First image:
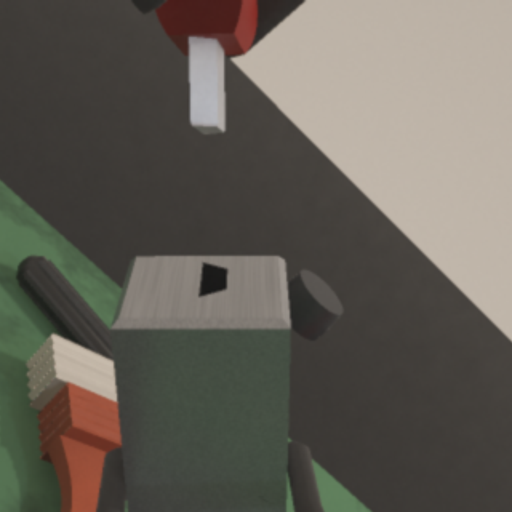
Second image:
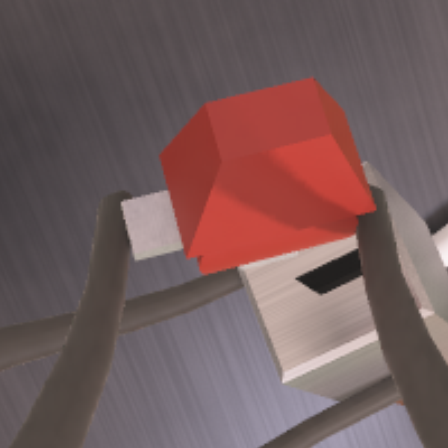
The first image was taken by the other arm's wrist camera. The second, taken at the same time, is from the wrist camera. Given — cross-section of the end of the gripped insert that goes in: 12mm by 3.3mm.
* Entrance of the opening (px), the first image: (213, 278)
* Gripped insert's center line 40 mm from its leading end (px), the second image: (268, 119)
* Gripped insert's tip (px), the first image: (209, 129)
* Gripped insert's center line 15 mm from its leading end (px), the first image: (207, 13)

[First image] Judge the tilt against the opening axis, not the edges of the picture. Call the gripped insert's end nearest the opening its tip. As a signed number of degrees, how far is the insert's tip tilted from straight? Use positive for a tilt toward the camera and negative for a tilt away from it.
+20.5°

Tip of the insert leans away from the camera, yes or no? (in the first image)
No
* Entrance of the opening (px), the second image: (339, 271)

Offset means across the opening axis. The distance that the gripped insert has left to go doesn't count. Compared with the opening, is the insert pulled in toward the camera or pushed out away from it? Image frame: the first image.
Pulled in

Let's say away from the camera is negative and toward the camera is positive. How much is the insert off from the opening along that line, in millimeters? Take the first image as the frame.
+3.8 mm
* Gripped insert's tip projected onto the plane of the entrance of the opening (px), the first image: (213, 289)
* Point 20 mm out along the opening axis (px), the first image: (210, 149)

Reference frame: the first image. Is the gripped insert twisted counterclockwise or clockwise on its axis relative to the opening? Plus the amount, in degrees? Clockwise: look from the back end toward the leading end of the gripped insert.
Clockwise, 5.1°
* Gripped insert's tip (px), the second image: (265, 252)
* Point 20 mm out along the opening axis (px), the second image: (299, 244)
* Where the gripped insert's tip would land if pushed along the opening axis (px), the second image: (317, 283)
